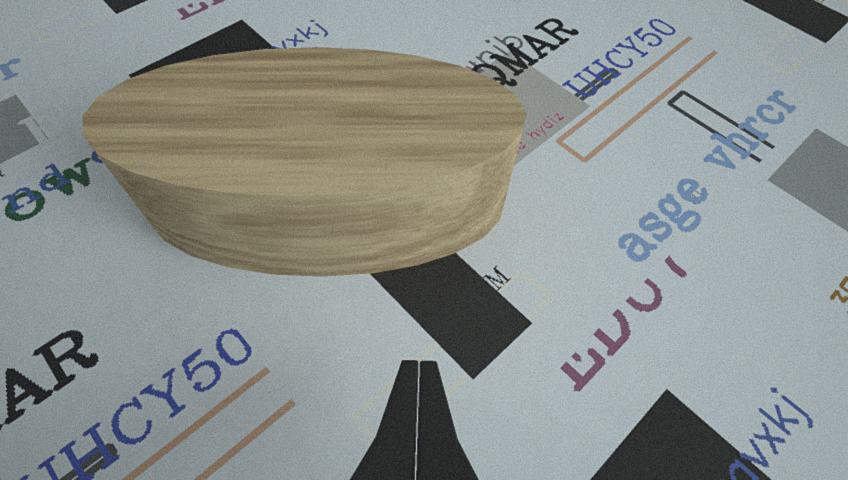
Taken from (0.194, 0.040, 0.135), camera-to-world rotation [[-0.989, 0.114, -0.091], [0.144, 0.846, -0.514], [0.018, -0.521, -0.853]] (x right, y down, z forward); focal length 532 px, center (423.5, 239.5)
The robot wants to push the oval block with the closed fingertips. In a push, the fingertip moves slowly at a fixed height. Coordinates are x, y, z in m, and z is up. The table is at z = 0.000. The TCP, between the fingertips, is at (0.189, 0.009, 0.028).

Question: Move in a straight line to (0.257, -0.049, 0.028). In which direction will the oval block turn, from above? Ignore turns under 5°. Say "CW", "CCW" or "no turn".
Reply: no turn

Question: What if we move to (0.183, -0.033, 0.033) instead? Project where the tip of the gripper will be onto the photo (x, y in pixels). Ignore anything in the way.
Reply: (418, 196)

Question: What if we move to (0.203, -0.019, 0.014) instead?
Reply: (348, 296)

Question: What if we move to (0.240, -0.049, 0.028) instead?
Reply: (185, 179)

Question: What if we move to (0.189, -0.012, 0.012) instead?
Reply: (405, 316)
